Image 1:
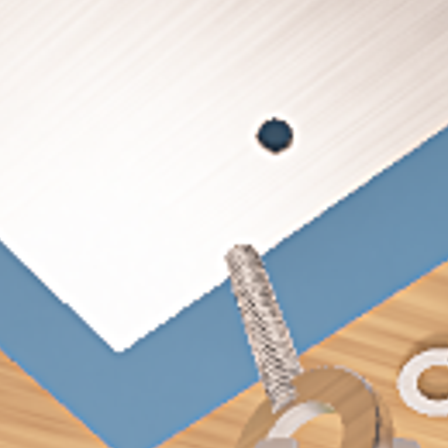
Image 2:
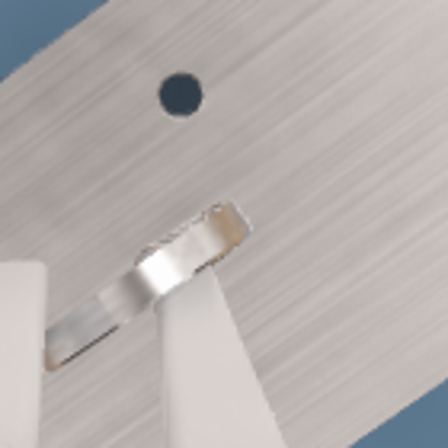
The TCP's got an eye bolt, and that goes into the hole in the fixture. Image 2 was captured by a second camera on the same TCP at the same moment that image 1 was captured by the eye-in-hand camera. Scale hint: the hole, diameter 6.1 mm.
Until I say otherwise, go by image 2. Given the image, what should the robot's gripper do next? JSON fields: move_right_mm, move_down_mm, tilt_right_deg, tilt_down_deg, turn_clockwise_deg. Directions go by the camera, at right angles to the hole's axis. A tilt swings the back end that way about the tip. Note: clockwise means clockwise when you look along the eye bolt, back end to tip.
{"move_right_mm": -1.9, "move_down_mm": -3.4, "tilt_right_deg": 16, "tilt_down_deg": 8, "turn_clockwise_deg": 0}
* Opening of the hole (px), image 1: (275,136)
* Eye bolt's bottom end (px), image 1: (241,256)
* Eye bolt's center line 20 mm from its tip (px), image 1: (274,352)
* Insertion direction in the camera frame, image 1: [0.00, -0.53, 0.85]
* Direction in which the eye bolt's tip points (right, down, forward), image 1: [-0.27, -0.63, 0.73]
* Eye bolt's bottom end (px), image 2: (224,225)
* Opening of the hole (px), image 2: (181,96)
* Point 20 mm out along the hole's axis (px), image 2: (189,128)
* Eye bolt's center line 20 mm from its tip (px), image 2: (185,254)
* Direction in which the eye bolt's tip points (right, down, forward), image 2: [0.27, -0.05, 0.96]
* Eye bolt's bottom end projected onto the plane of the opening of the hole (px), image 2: (194,120)
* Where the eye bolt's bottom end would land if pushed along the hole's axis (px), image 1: (263,118)

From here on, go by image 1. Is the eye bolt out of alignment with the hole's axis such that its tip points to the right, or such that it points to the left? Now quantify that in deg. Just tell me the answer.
Left, 17 deg

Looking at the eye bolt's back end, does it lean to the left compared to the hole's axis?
No

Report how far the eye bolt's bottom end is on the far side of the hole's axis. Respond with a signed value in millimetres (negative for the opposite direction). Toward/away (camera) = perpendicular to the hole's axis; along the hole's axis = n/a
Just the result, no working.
-3.0

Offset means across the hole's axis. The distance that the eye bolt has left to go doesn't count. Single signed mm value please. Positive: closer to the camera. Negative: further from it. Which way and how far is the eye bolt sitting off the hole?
3.0

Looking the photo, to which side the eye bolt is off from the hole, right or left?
Left

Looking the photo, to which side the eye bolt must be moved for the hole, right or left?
Right
